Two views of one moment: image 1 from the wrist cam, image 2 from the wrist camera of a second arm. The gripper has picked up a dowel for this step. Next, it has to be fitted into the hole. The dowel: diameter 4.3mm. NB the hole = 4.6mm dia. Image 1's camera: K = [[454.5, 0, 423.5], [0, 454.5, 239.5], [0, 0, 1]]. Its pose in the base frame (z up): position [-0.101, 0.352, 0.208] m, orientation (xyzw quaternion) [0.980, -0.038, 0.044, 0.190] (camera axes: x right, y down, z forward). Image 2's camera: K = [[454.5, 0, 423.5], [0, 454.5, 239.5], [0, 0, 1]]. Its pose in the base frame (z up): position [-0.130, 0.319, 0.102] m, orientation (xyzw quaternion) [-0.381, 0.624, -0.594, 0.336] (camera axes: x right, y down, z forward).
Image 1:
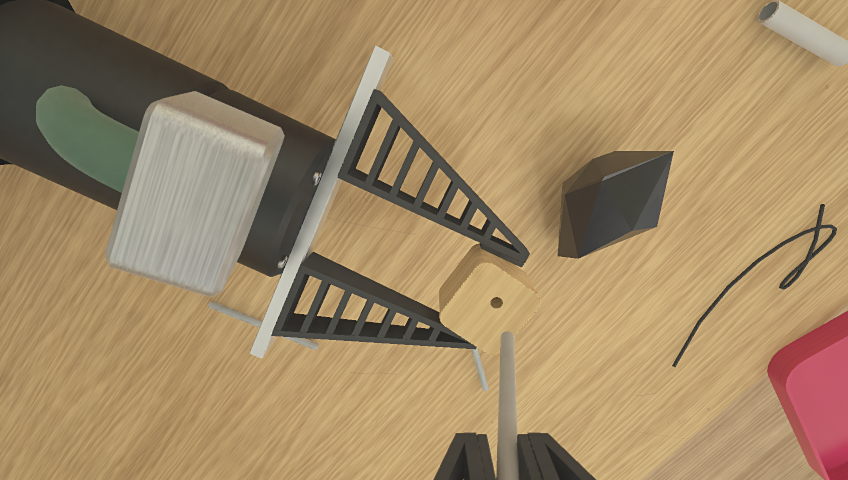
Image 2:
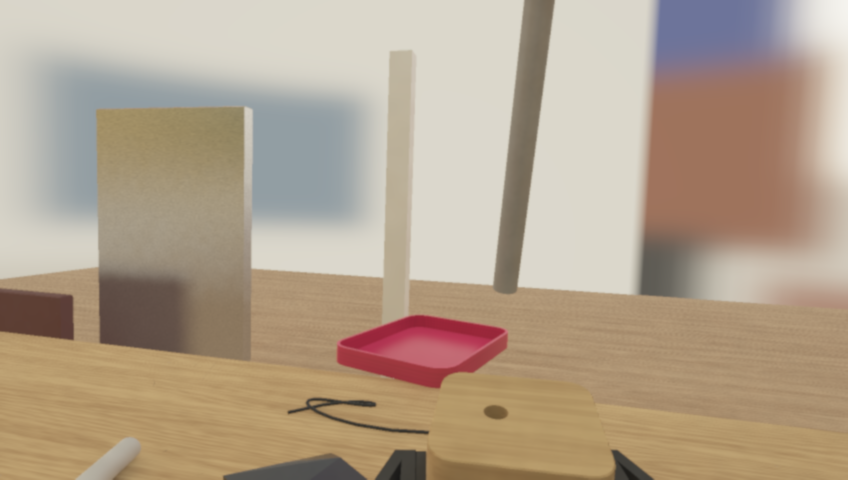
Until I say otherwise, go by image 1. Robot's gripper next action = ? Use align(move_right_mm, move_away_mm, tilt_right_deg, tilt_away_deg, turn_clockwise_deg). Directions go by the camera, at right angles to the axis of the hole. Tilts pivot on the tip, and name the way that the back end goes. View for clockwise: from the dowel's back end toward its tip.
align(0.0, -1.1, 8, 4, 0)
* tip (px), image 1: (507, 337)
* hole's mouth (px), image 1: (496, 302)
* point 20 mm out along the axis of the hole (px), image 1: (504, 328)
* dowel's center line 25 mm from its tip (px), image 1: (507, 380)
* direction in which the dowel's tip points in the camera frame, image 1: [0.17, -0.25, 0.95]
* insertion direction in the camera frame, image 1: [0.02, -0.29, 0.96]
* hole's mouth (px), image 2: (495, 412)
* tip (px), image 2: (504, 288)
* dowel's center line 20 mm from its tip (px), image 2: (518, 177)
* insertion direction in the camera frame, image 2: [0.00, 0.98, 0.21]
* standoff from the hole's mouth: 23.8 mm
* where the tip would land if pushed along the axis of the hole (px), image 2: (499, 409)
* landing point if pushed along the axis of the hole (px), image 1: (497, 305)
